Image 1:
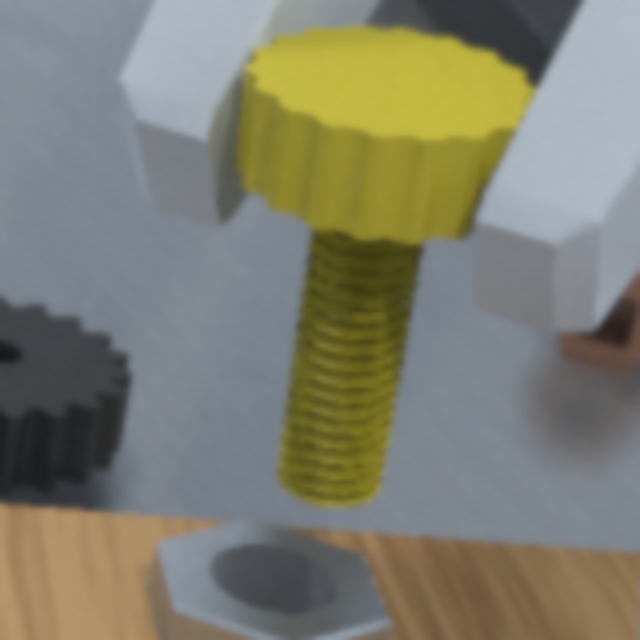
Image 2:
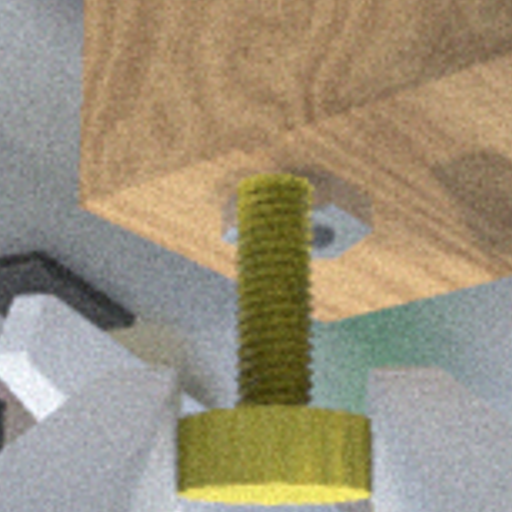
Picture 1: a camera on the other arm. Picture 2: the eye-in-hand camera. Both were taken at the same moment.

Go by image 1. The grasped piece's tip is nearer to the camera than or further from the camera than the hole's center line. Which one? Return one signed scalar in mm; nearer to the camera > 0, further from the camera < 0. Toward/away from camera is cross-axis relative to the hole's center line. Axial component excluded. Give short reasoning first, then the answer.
Image 1: leading end at (327, 481), hole at (273, 578)
Image 2: leading end at (274, 185), hole at (296, 237)
Let g be the gap along the axis, d the offset away from image 1's camera, and s the offset to the right in image 1
s ≈ 2.2 mm
In image 1 it looks 7.8 mm out along the axis: 0.87 g + 0.5 d = 7.8
In image 2 it looks -5.3 mm out along the axis: 0.92 g - 0.38 d - 0.11 s = -5.3
Solving: g = 0.6 mm, d = 14.6 mm
Answer: -14.6
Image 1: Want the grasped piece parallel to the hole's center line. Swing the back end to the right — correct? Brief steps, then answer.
Leading end at (327, 481)
30 mm back along its center line: (389, 99)
If it were straight, that would be at (416, 90)
The difference has a component of 24.3 px to the left
At about 15.19 px/mm, that's 24.3 / 15.19 = 1.6 mm
Its back end leans asin(1.6 / 30) = 3° that way, so its leading end points to the right
Answer: Yes
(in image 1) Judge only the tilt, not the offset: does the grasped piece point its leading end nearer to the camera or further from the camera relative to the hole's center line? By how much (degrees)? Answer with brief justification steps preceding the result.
If it were straight, the grasped piece would be seen about 63° from end-on
It's seen about 58° from end-on
Its back end leans 63 - 58 = 5° nearer to the camera, so its leading end points further from the camera
Answer: Further, 5°
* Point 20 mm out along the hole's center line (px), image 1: (332, 309)
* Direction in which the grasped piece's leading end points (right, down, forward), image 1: [-0.07, 0.84, 0.54]
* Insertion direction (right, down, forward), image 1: [-0.14, 0.87, 0.47]
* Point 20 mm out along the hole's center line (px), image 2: (302, 408)
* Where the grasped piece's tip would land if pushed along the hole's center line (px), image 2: (274, 180)
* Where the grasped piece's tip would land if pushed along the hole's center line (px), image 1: (326, 487)
